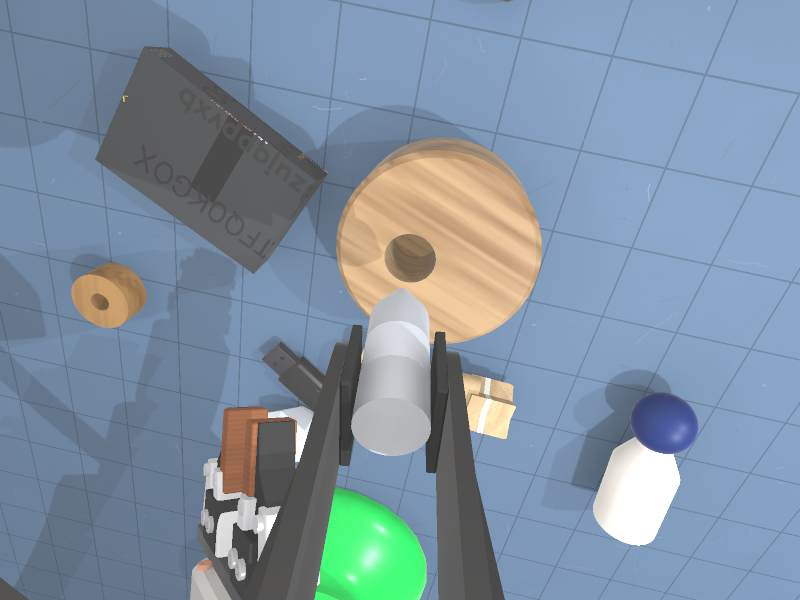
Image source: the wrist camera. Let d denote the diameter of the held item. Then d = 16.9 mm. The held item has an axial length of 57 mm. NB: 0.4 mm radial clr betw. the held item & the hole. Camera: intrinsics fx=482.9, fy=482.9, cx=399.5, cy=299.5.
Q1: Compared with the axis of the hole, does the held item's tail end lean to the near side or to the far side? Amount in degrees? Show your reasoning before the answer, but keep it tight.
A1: Leading end at (401, 293)
50 mm back along its center line: (392, 405)
If it were straight, that would be at (373, 389)
The difference has a component of 10.6 px to the far side
At about 3.62 px/mm, that's 10.6 / 3.62 = 2.9 mm
Its tail end leans asin(2.9 / 50) = 3° that way, so its leading end points to the near side
Final answer: far side, 3°

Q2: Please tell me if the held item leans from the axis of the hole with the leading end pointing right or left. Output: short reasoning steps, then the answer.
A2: Leading end at (401, 293)
50 mm back along its center line: (392, 405)
If it were straight, that would be at (373, 389)
The difference has a component of 22.8 px right
At about 4.52 px/mm, that's 22.8 / 4.52 = 5.0 mm
Its tail end leans asin(5.0 / 50) = 6° that way, so its leading end points left
Final answer: left

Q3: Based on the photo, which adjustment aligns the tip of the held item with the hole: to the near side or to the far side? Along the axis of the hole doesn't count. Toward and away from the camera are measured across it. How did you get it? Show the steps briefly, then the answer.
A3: Leading end at (401, 293), hole at (409, 258)
Gap along the axis ≈ 18.5 mm
Pushed straight in, it lands at (408, 271)
Its miss has a component of 12.4 px to the far side
Scale that way ≈ 2.69 px/mm
Offset = 12.4 / 2.69 = 4.6 mm
Final answer: near side

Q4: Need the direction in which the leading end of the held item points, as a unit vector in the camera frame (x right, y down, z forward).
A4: [0.04, -0.51, 0.86]
